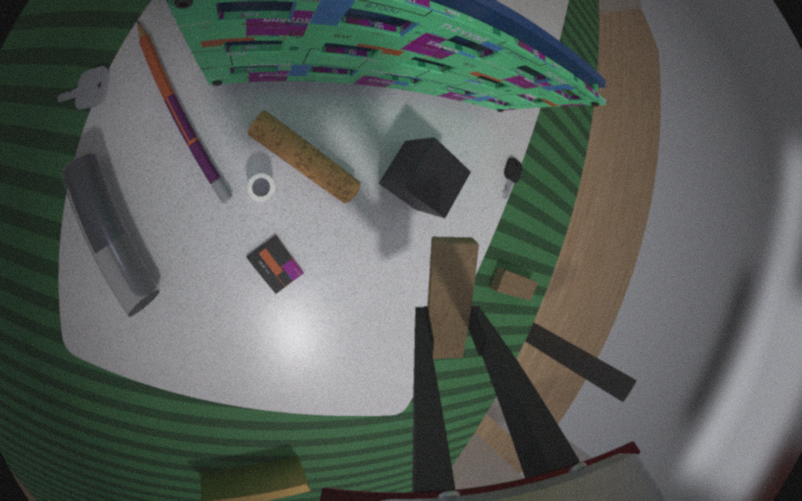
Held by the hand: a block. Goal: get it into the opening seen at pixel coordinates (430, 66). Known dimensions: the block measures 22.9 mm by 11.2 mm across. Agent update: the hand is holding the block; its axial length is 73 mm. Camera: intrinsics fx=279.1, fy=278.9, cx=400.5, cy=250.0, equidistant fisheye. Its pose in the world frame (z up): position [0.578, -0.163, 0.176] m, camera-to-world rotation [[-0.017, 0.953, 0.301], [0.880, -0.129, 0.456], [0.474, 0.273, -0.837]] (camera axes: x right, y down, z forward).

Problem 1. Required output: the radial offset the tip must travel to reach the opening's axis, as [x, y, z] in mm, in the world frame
[0.0, -12.6, -7.8]
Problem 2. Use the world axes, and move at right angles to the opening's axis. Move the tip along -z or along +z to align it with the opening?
-z
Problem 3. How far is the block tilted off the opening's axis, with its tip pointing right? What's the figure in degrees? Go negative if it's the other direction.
0.4
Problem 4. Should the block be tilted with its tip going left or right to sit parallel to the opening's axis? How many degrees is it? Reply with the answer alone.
0.4° left
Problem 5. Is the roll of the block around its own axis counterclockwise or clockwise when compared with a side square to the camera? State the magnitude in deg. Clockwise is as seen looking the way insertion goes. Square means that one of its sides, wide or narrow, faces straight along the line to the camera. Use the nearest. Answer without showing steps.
12.3° clockwise
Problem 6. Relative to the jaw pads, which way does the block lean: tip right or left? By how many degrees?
0.2° right
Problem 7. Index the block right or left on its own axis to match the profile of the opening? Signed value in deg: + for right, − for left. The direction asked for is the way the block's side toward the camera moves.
27.8
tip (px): (454, 239)
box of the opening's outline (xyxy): [402, 57, 456, 73]
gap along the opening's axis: 87.4 mm
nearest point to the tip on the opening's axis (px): (425, 238)
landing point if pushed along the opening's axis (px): (460, 68)
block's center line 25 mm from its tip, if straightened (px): (451, 284)
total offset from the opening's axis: 14.8 mm
